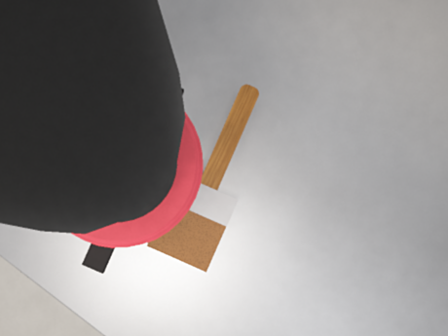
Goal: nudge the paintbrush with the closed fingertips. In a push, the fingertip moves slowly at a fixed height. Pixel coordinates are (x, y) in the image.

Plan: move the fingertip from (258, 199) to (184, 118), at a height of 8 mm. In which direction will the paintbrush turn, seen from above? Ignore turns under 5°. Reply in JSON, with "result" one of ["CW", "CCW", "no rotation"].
{"result": "CCW"}
